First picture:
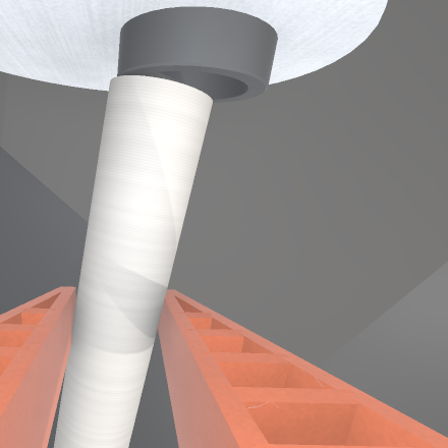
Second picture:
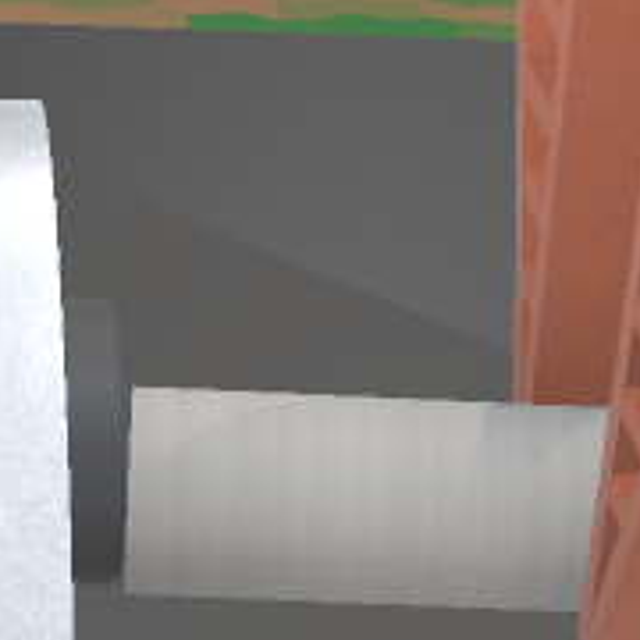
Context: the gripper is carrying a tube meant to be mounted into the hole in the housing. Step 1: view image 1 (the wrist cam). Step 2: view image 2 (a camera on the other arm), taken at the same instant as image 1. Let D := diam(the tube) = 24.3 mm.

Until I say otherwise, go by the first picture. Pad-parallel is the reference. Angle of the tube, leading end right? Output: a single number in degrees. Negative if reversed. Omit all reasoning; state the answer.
9
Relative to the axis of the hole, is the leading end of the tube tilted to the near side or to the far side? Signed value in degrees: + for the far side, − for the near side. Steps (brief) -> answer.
If it were straight, the tube would be seen about 79° from end-on
It's seen about 78° from end-on
Its rear end leans 79 - 78 = 1° to the near side, so its leading end points to the far side
Final answer: 1
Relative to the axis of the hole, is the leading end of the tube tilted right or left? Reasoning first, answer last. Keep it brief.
Leading end at (161, 93)
50 mm back along its center line: (121, 294)
If it were straight, that would be at (139, 295)
The difference has a component of 18.0 px left
At about 3.54 px/mm, that's 18.0 / 3.54 = 5.1 mm
Its rear end leans asin(5.1 / 50) = 6° that way, so its leading end points right
Final answer: Right
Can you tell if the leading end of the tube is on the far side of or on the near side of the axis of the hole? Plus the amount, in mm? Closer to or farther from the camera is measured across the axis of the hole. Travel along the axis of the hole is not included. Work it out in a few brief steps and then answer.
The first picture: leading end at (161, 93), hole at (190, 87)
The second picture: leading end at (128, 490), hole at (113, 443)
Let g be the gap along the axis, d the offset away from the first picture's camera, and s the offset to the right in the first picture
s ≈ -6.5 mm
In the first picture it looks 1.6 mm out along the axis: 0.98 g + 0.21 d + 0.01 s = 1.6
In the second picture it looks 5.6 mm across the axis (down is positive): 0.67 d - 0.74 s = 5.6
Solving: g = 1.4 mm, d = 1.2 mm
Final answer: 1.2 mm to the far side
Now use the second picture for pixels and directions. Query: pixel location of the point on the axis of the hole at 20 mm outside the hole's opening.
(280, 440)
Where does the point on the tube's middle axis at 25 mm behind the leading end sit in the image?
(341, 499)
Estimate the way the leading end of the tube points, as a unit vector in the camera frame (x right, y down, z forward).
[-1.00, -0.04, -0.05]
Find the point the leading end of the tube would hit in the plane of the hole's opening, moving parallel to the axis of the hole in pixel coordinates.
(116, 490)
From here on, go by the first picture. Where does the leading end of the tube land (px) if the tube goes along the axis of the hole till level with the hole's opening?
(161, 86)
